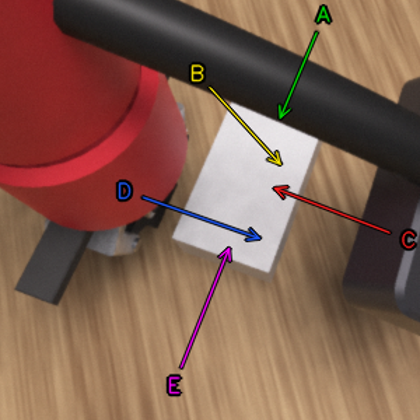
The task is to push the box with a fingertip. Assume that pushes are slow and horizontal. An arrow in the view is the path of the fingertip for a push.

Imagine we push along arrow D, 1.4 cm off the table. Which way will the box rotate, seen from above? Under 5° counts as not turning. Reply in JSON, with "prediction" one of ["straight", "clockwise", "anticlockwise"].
{"prediction": "anticlockwise"}
